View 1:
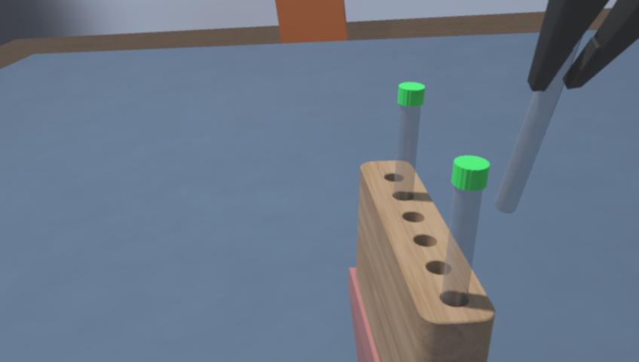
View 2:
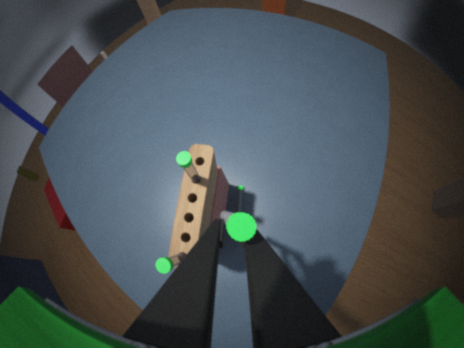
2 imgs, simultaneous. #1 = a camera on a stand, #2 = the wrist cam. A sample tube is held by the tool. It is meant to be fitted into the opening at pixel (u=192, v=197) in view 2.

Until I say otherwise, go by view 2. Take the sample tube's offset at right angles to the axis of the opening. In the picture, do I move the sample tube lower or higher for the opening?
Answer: Move it higher in the picture.
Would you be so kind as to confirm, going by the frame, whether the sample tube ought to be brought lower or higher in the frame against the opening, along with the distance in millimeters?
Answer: Higher, 18.5 mm
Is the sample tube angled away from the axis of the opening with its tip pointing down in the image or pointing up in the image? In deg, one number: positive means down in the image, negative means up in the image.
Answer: -8
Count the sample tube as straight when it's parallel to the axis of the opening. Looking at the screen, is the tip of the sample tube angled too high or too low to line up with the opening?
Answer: Too high
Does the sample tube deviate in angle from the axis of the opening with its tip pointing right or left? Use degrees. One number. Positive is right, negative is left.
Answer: -6
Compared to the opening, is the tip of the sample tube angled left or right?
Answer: Left.
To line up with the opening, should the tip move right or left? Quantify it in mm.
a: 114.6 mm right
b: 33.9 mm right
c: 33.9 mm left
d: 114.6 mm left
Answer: c
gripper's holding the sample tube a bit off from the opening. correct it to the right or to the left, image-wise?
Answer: to the left
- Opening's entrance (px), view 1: [413, 216]
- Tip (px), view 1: [504, 207]
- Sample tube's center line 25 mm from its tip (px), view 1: [522, 158]
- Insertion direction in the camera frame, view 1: [-0.01, 0.90, 0.44]
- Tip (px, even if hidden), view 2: [224, 215]
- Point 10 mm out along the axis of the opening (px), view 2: [190, 195]
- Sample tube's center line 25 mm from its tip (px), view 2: [227, 217]
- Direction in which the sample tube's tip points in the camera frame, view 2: [-0.11, 0.18, 0.98]
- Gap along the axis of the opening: 10.1 mm
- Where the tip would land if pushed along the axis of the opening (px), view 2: [225, 216]
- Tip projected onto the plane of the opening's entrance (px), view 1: [501, 228]
